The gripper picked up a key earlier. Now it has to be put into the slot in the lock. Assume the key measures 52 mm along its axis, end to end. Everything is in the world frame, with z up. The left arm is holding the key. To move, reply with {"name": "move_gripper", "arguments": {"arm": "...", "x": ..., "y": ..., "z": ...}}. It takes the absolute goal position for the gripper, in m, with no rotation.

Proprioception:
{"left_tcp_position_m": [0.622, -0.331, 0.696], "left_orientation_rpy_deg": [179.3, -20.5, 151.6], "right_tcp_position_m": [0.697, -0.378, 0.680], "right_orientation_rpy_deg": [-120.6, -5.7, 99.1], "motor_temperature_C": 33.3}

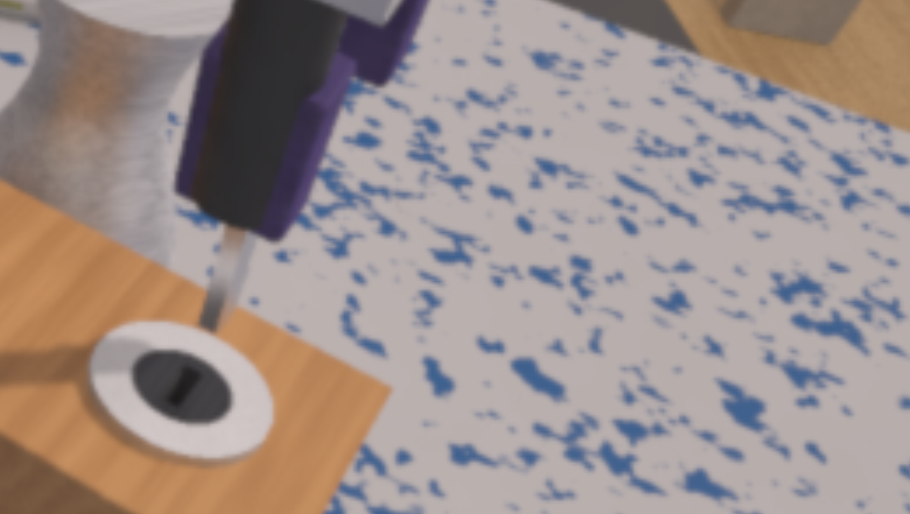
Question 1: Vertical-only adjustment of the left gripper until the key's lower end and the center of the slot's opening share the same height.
{"name": "move_gripper", "arguments": {"arm": "left", "x": 0.622, "y": -0.331, "z": 0.688}}

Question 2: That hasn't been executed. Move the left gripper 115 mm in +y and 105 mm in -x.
{"name": "move_gripper", "arguments": {"arm": "left", "x": 0.517, "y": -0.216, "z": 0.696}}
